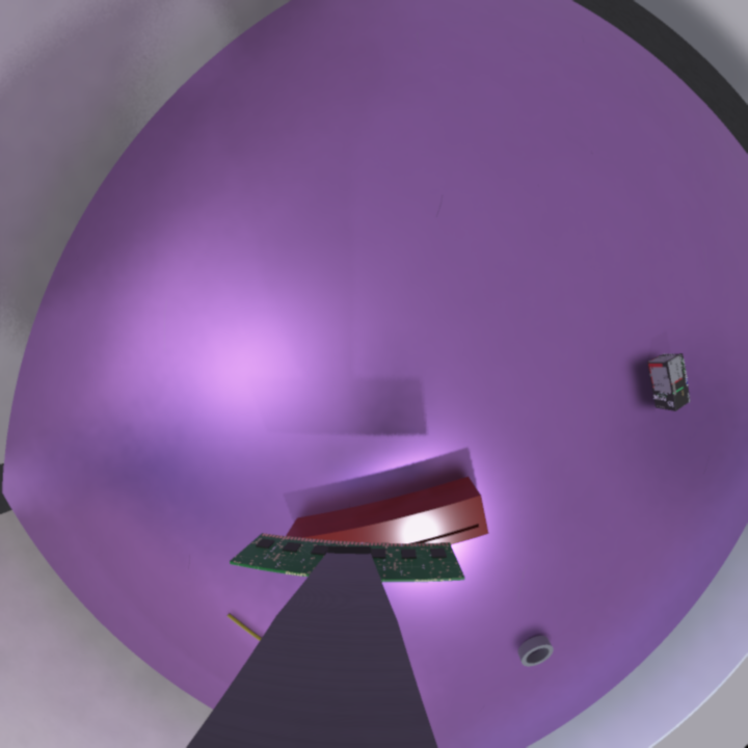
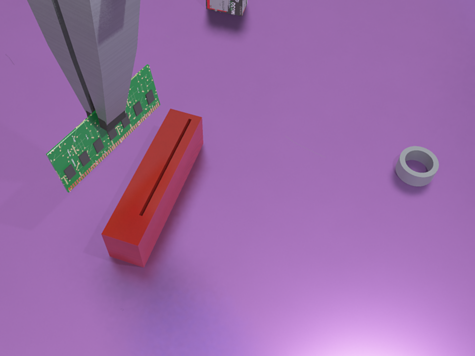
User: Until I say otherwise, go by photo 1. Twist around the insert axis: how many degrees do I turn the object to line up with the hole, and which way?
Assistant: 16°, counterclockwise

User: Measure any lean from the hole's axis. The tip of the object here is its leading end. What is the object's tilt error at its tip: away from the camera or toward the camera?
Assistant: The tip is off by 8° away from the camera.

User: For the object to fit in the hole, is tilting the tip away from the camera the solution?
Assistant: No

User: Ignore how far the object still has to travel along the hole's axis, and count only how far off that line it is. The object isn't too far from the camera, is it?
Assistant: No, it isn't.

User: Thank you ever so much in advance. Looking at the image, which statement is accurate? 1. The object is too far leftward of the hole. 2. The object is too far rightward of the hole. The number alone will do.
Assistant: 1

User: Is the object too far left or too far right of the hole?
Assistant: left

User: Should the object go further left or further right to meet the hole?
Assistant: right
